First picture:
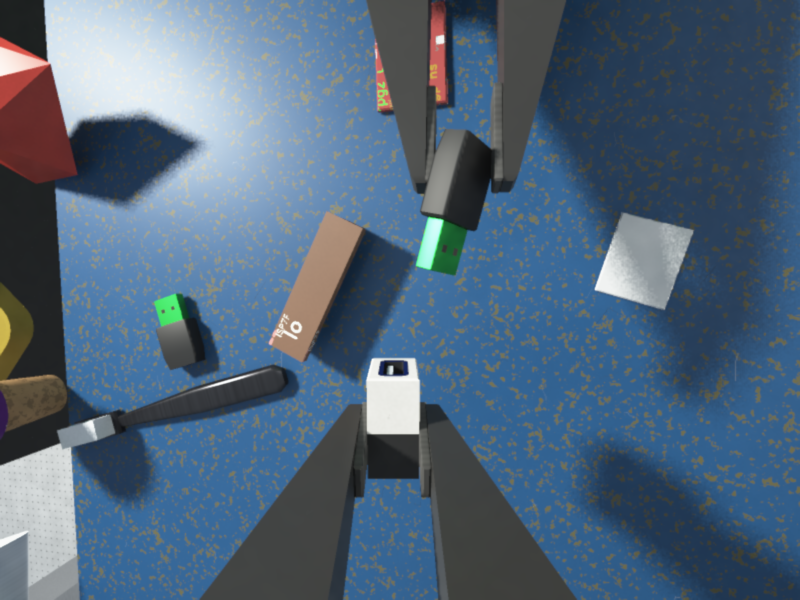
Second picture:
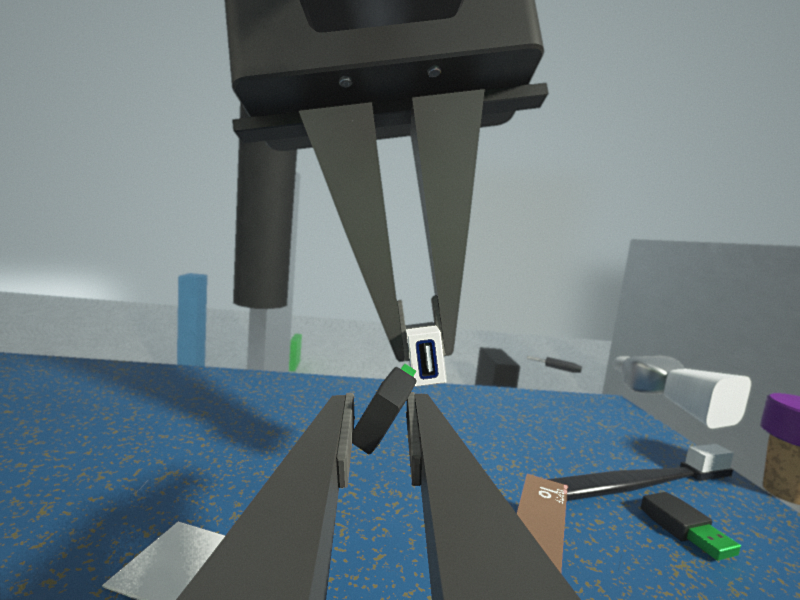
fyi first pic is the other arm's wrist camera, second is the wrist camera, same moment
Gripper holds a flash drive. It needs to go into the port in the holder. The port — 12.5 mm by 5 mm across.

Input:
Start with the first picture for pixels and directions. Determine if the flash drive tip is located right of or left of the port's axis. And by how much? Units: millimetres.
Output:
right, 10.5 mm

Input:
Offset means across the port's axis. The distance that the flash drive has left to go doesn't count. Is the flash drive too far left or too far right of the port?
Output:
right

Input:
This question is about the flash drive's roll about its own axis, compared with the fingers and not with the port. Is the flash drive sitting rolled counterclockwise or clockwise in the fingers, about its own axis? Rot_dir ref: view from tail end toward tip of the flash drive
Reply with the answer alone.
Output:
clockwise

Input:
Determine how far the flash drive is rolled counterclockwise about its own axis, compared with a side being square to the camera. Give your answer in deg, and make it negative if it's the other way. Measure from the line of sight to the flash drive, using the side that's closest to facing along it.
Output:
-32

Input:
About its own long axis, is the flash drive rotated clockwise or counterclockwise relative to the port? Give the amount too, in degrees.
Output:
clockwise, 37 deg

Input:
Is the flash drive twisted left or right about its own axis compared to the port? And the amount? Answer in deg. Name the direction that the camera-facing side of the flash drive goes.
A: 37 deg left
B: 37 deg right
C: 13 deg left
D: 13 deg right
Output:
A

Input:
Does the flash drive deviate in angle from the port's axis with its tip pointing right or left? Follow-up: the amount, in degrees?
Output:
left, 14 deg

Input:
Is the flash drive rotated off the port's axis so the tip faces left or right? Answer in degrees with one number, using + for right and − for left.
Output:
-14
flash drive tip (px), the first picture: (436, 271)
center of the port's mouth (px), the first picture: (393, 367)
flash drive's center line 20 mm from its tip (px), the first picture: (457, 190)
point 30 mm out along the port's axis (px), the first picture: (393, 247)
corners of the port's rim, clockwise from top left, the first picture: (384, 361), (403, 361), (403, 374), (382, 374)
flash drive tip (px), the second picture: (401, 382)
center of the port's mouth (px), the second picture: (427, 359)
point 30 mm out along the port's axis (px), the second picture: (437, 383)
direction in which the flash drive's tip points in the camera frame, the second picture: [0.21, -0.13, 0.97]
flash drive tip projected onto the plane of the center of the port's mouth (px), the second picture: (398, 363)
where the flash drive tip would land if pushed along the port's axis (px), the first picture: (435, 367)

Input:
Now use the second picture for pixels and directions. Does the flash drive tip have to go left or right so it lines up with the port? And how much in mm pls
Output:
right, 10.4 mm
